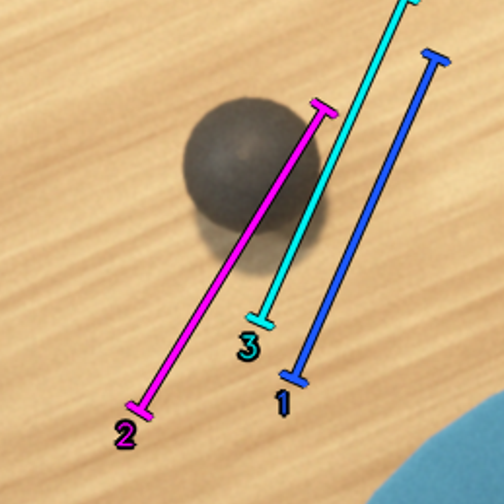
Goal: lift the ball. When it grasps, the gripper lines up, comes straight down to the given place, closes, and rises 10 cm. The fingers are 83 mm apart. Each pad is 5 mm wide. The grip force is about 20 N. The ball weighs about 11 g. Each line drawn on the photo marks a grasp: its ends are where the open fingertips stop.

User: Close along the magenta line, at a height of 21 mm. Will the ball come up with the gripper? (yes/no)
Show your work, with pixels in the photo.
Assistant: Open fingertips: [139, 411] and [324, 108]
Way in: clear.
The fingers overlap it by 11 mm from their tips.
They only catch its edge, so the first finger pushes it aside.
Answer: no
